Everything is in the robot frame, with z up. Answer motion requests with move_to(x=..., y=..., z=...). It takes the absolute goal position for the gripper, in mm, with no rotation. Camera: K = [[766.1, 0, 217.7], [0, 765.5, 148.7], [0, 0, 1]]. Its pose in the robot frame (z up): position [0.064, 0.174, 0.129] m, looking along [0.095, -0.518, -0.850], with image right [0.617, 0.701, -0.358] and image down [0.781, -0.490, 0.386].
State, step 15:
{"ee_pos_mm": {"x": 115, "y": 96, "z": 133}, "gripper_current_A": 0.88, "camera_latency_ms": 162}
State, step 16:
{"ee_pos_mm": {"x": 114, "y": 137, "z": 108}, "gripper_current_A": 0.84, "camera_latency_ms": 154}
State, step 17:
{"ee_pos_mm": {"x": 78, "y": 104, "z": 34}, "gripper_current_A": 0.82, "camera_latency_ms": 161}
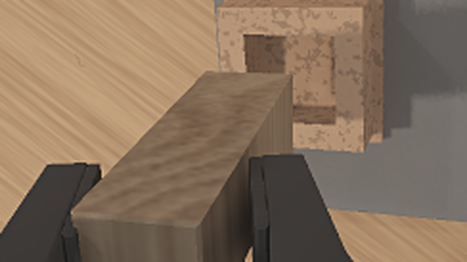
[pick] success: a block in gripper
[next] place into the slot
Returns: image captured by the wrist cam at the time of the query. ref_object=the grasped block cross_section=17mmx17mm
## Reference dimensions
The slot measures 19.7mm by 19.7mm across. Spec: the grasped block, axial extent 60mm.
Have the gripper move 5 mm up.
move_to(x=78, y=104, z=39)
